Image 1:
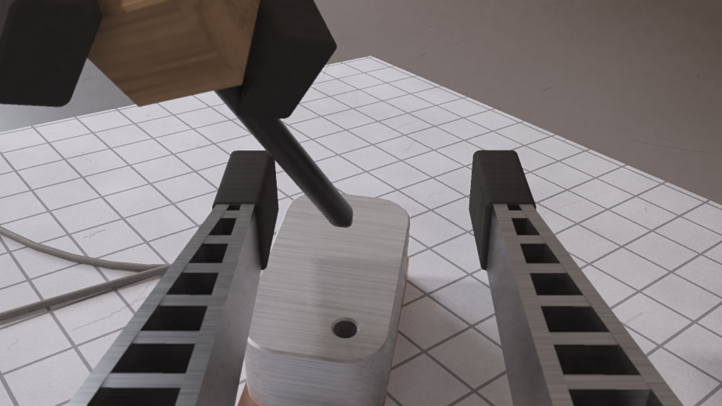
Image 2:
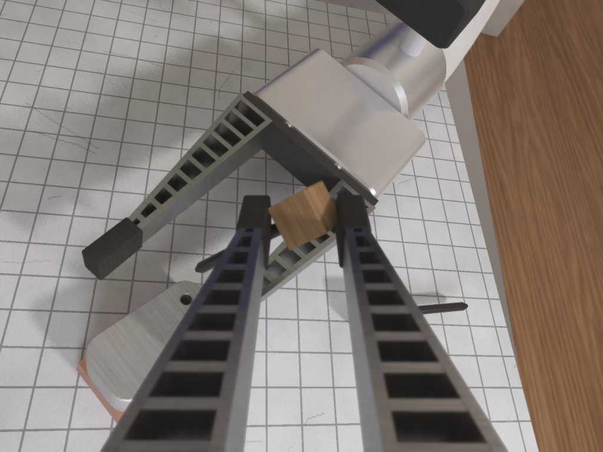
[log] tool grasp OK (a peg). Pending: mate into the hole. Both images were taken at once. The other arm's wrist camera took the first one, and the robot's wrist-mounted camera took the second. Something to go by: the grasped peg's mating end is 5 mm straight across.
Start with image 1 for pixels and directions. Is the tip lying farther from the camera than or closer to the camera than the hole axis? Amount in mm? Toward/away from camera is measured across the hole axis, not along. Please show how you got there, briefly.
Image 1: tip at (347, 222), hole at (345, 327)
Image 2: tip at (196, 269), hole at (186, 299)
Let g be the gap along the axis, d the offset away from image 1's camera, and s the offset to the right in image 1
s ≈ 0.0 mm
In image 1 it looks 19.9 mm out along the axis: 0.69 g + 0.72 d = 19.9
In image 2 it looks 12.7 mm out along the axis: 0.42 g - 0.82 d + 0.39 s = 12.7
Solving: g = 29.3 mm, d = -0.5 mm
Answer: Closer, 0.5 mm
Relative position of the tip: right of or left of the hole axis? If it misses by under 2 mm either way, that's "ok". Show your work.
Tip at (347, 222), hole at (345, 327)
Gap along the axis ≈ 29.5 mm
Pushed straight in, it lands at (345, 329)
Its miss has a component of 0.0 px right
Scale that way ≈ 4.62 px/mm
Offset = 0.0 / 4.62 = 0.0 mm
Answer: ok
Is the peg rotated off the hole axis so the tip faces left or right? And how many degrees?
Right, 24°
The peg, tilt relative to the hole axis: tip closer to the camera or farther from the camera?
Farther
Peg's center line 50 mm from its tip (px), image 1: (203, 52)
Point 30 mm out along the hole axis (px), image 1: (347, 218)
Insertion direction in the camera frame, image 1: [-0.03, 0.80, 0.60]
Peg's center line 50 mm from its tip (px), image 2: (287, 224)
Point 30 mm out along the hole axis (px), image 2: (196, 270)
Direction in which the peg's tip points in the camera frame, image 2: [-0.77, 0.38, 0.51]
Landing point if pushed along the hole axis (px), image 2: (187, 298)
